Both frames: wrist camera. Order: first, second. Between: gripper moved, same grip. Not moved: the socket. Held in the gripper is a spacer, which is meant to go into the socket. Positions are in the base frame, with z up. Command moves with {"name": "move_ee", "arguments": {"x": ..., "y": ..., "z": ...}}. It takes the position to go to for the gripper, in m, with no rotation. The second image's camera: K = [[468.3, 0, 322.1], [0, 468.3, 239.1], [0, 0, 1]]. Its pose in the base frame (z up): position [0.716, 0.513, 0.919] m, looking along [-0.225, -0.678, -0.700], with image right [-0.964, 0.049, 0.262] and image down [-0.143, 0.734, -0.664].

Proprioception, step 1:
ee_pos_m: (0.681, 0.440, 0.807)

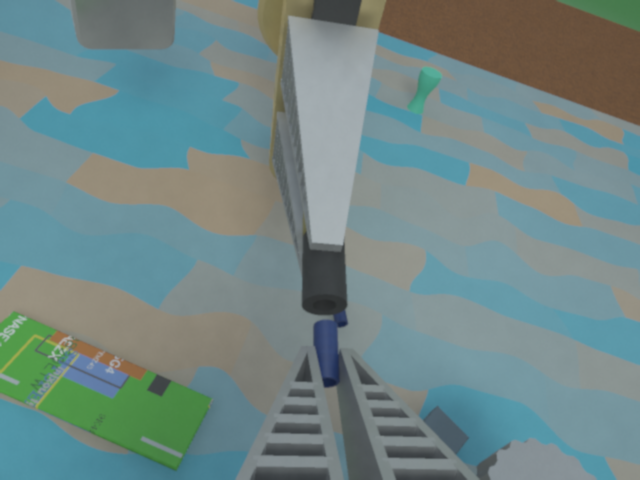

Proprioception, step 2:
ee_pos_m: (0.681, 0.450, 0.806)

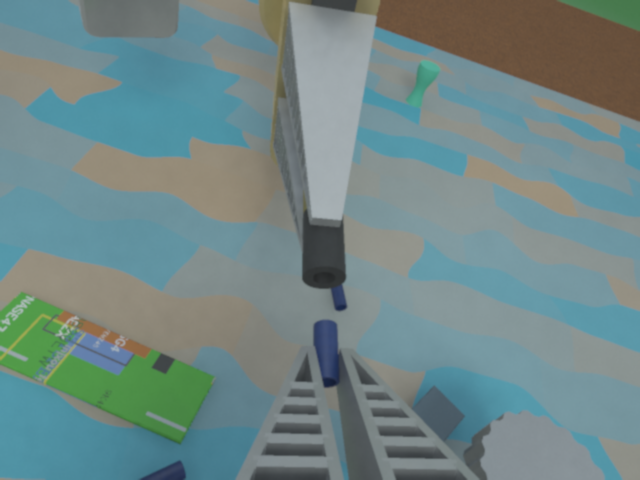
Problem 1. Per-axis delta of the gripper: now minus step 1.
(0.000, 0.010, -0.001)
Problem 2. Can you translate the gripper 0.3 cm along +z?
{"name": "move_ee", "arguments": {"x": 0.681, "y": 0.450, "z": 0.809}}
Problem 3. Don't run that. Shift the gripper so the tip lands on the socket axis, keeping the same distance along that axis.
{"name": "move_ee", "arguments": {"x": 0.680, "y": 0.450, "z": 0.804}}
